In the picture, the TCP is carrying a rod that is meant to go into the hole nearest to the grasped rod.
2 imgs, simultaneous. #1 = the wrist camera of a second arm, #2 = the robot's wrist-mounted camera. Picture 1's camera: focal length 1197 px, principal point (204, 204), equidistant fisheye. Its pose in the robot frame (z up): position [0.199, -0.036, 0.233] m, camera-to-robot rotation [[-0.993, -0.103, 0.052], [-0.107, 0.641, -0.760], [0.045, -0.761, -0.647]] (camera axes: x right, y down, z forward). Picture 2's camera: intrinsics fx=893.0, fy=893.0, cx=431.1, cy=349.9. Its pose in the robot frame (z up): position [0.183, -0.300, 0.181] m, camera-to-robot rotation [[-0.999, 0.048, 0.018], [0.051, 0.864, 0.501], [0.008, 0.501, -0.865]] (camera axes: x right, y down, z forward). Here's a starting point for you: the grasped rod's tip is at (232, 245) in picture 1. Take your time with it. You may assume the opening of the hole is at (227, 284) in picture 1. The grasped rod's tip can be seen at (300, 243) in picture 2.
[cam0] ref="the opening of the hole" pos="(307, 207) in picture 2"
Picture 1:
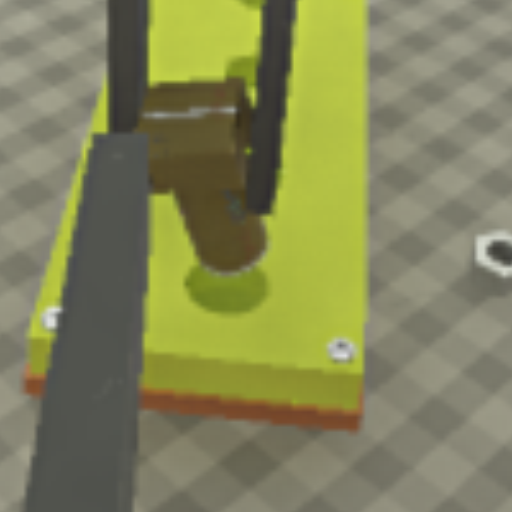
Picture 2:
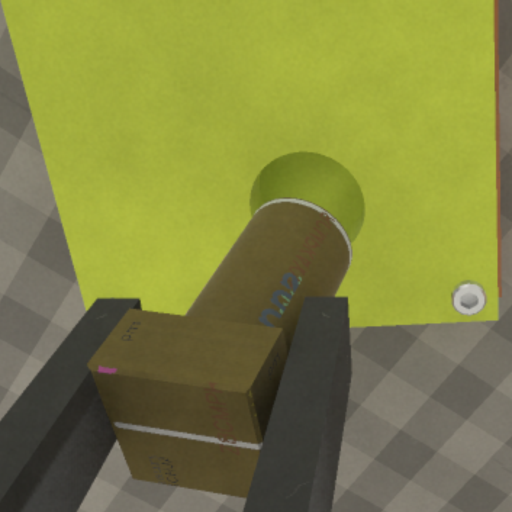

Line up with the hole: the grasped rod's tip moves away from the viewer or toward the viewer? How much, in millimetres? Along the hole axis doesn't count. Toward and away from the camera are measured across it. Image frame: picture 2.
0.7 mm toward
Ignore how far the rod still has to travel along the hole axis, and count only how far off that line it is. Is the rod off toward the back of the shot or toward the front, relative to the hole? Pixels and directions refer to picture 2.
Toward the back
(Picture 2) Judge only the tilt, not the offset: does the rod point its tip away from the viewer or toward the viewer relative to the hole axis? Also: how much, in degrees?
16 deg toward
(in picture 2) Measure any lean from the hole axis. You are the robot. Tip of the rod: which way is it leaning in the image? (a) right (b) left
a
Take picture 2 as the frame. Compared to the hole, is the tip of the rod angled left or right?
Right.
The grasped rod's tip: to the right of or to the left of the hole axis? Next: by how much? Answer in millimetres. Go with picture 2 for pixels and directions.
0.7 mm right
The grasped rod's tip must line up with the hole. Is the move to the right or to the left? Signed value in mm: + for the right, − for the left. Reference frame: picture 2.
-0.7
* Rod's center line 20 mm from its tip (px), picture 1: (213, 190)
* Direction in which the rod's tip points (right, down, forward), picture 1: [0.23, 0.62, 0.75]
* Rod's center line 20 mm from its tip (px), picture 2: (255, 320)
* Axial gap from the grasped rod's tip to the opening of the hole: 13.9 mm
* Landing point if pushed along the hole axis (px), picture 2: (310, 212)
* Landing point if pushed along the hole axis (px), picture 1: (228, 287)
